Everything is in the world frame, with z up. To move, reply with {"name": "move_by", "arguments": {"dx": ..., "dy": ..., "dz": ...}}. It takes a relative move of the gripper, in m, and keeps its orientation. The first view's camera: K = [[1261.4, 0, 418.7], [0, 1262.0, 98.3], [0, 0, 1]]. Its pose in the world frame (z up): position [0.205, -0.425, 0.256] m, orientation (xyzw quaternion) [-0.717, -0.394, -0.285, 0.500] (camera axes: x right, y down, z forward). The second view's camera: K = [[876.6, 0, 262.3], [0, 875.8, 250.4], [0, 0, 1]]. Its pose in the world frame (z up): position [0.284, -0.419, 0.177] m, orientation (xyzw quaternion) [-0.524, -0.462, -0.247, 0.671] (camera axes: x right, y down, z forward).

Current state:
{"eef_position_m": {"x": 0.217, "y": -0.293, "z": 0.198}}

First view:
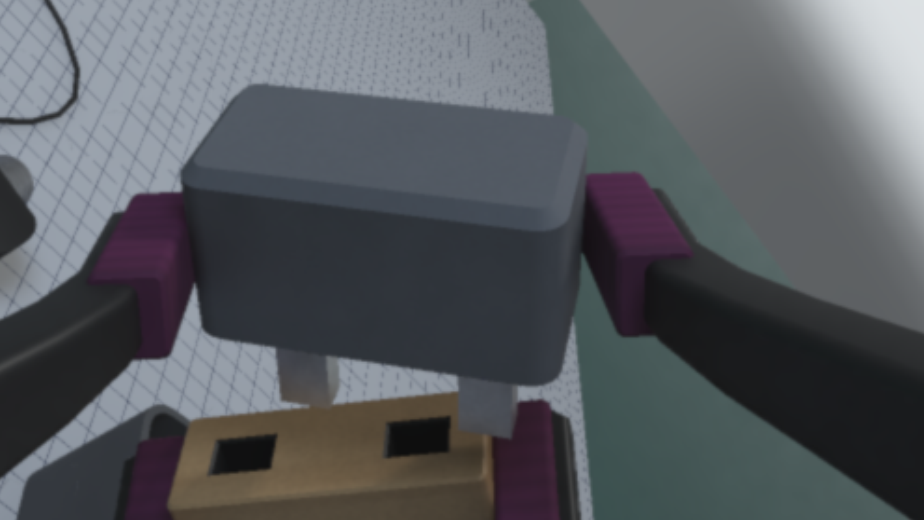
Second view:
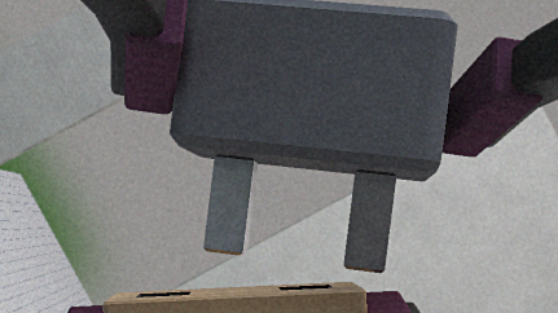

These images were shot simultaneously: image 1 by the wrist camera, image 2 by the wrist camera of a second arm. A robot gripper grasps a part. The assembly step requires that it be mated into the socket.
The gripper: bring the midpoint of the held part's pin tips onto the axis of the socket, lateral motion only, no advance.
{"name": "move_by", "arguments": {"dx": -0.003, "dy": -0.002, "dz": -0.008}}
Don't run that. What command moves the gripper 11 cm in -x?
{"name": "move_by", "arguments": {"dx": -0.110, "dy": 0.000, "dz": 0.000}}
